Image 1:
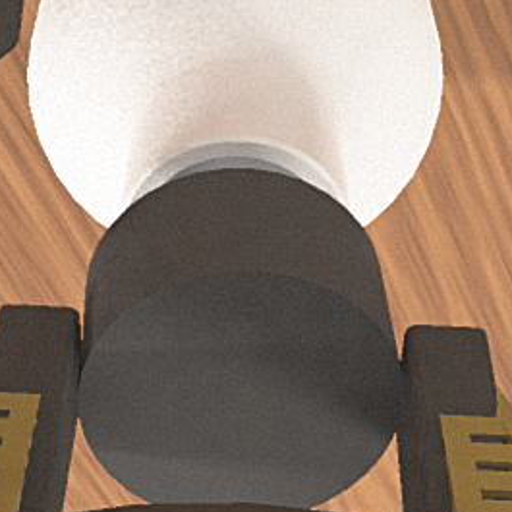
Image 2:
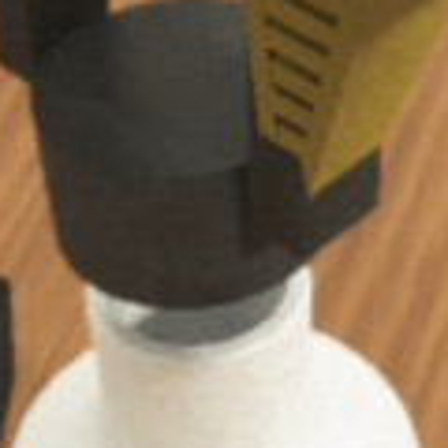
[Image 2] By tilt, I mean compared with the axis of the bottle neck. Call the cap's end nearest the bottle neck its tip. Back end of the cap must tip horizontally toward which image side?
Right
